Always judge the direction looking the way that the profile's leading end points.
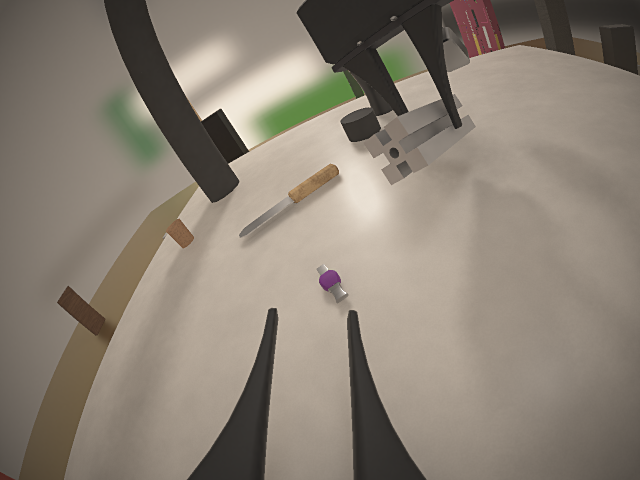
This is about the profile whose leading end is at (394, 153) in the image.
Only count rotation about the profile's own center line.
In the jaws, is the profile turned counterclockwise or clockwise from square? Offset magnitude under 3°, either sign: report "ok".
clockwise

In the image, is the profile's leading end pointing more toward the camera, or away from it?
toward
